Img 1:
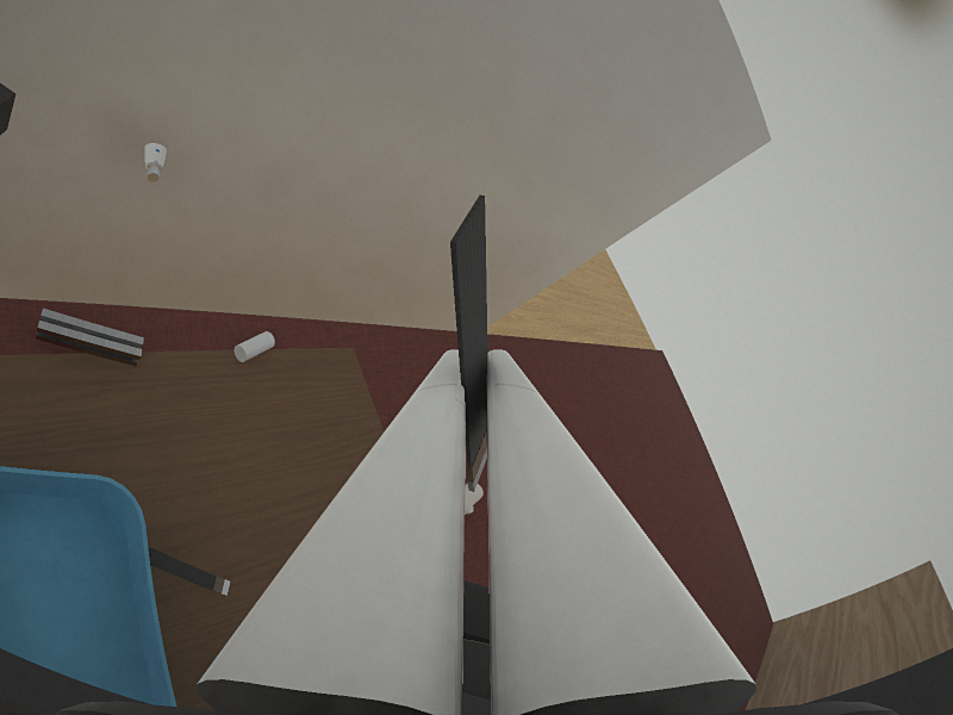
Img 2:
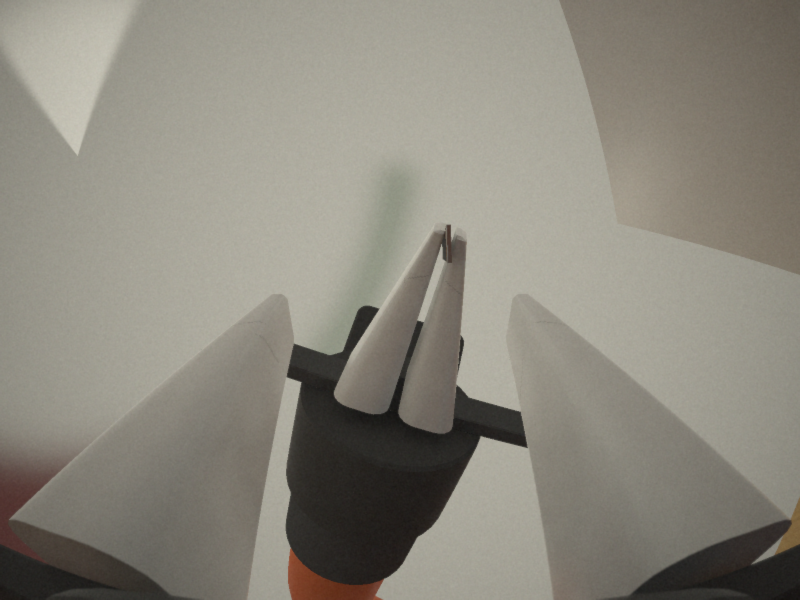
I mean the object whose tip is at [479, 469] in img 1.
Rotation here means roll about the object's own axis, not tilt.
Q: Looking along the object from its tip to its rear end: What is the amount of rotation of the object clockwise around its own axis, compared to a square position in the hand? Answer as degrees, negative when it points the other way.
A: -19

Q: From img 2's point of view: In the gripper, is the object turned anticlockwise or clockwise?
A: Anticlockwise

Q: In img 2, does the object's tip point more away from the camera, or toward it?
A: Toward

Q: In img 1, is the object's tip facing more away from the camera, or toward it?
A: Away

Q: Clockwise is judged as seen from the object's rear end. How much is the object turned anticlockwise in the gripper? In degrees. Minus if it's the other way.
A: -19
